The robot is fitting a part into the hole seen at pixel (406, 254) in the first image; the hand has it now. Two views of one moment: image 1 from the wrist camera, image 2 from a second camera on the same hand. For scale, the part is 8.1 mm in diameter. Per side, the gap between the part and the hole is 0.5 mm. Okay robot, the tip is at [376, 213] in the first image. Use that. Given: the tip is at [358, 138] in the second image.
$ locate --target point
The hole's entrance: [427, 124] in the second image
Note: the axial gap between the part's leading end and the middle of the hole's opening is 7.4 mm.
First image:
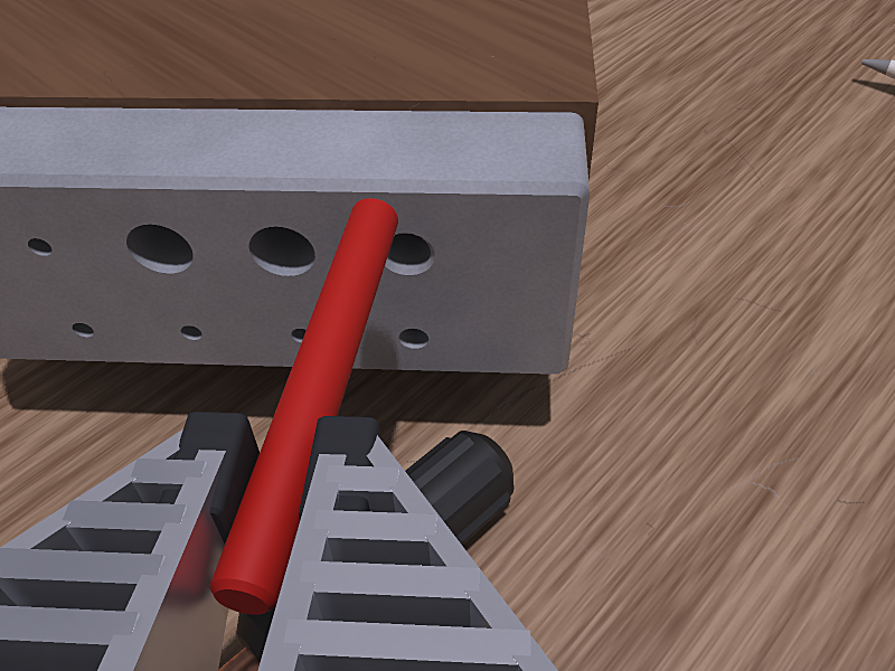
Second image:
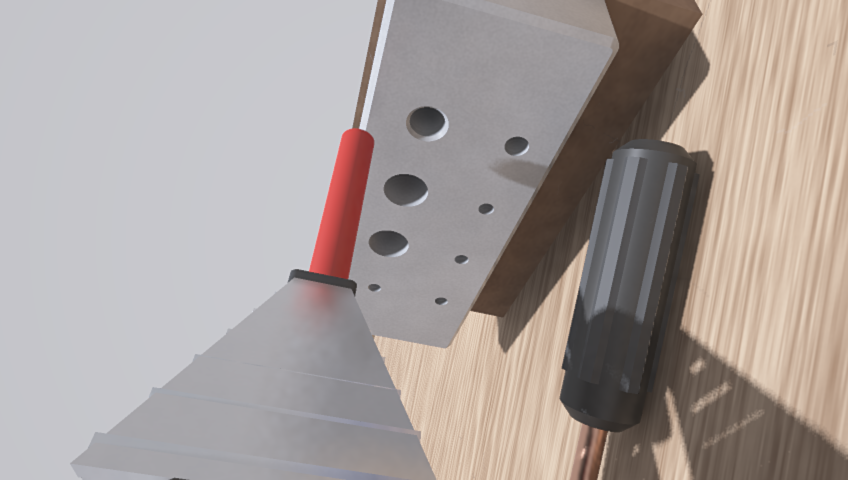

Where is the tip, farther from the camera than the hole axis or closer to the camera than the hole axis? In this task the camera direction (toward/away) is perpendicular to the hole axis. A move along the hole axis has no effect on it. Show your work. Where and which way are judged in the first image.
The first image: tip at [376, 213], hole at [406, 254]
The second image: tip at [358, 138], hole at [427, 124]
Let g be the gap along the axis, d the offset away from the first image's camera, and s the offset to the right in the first image
s ≈ -6.5 mm
In the first image it looks -6.1 mm out along the axis: 0.68 g + 0.73 d + 0.02 s = -6.1
In the second image it looks -16.3 mm across the axis (right is positive): 0.93 d + 0.37 s = -16.3
Solving: g = 7.3 mm, d = -14.9 mm
=> closer
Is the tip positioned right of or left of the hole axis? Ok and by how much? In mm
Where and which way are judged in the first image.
6.5 mm left
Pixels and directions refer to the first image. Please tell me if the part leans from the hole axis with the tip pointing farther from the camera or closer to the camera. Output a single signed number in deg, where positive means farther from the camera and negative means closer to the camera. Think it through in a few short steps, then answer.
Tip at [376, 213]
50 mm back along its center line: [290, 460]
If it were straight, that would be at [331, 463]
The difference has a component of 4.5 px farther from the camera
At about 4.18 px/mm, that's 4.5 / 4.18 = 1.1 mm
Its tail end leans asin(1.1 / 50) = 1° that way, so its tip points closer to the camera
=> -1
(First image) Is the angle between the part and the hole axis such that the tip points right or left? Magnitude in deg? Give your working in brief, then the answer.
Tip at [376, 213]
50 mm back along its center line: [290, 460]
If it were straight, that would be at [331, 463]
The difference has a component of 40.9 px left
At about 7.78 px/mm, that's 40.9 / 7.78 = 5.3 mm
Its tail end leans asin(5.3 / 50) = 6° that way, so its tip points right
=> 6° right
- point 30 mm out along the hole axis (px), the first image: [389, 377]
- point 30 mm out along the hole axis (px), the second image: [419, 208]
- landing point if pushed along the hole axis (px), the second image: [362, 119]
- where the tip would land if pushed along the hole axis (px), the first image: [381, 186]
